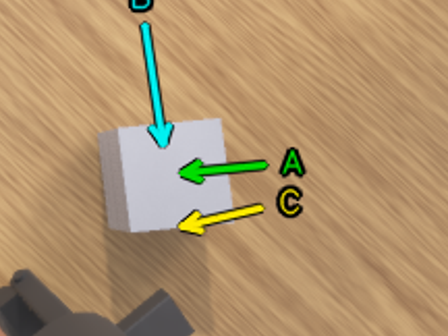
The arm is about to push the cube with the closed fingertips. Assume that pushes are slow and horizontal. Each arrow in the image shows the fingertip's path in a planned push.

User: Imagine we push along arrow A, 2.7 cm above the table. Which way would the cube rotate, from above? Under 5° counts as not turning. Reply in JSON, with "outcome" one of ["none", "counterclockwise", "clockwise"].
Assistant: {"outcome": "none"}

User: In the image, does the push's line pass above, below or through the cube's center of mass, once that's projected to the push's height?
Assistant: Through it

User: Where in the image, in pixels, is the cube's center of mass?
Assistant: (162, 175)

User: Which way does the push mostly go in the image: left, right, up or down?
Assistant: left

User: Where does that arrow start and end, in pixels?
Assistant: From (264, 165) to (183, 173)
